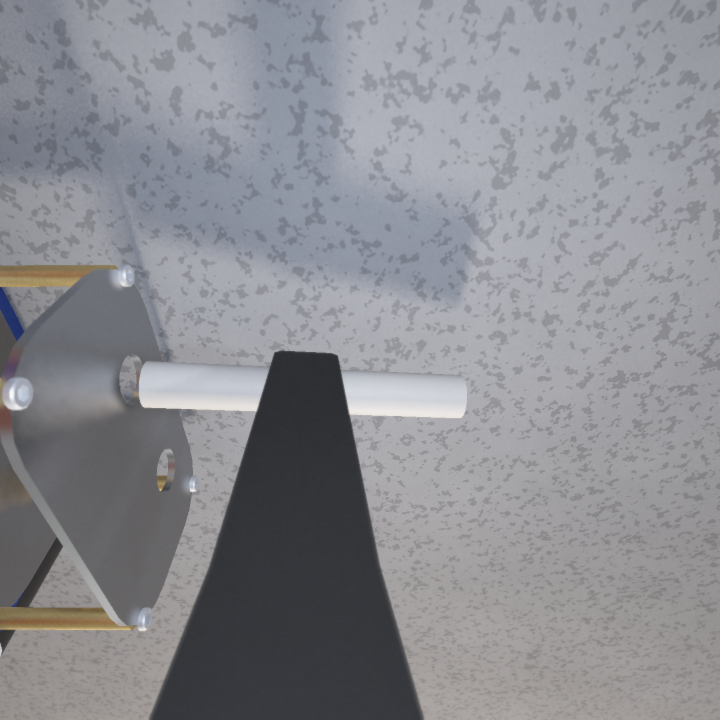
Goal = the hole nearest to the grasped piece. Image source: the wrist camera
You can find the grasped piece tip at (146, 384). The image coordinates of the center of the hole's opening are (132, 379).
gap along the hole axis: 2 mm
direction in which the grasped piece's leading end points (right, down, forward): [-0.99, -0.05, -0.11]
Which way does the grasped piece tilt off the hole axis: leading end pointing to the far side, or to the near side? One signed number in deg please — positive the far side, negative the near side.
-7
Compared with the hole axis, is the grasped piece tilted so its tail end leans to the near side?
no
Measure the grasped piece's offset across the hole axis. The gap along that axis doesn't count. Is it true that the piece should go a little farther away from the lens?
No
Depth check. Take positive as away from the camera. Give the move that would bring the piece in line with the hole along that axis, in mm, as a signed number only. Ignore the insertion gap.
-3
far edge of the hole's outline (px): (144, 379)
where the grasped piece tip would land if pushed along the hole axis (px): (138, 384)
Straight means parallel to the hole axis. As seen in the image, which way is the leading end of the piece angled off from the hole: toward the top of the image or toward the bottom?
top
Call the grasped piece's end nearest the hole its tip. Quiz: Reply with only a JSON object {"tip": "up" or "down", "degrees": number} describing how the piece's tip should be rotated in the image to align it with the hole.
{"tip": "down", "degrees": 2}
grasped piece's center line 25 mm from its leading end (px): (249, 388)
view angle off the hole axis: 64°
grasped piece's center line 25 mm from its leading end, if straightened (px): (246, 384)
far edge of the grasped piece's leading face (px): (154, 383)
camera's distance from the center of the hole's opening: 12.8 cm
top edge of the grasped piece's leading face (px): (148, 361)
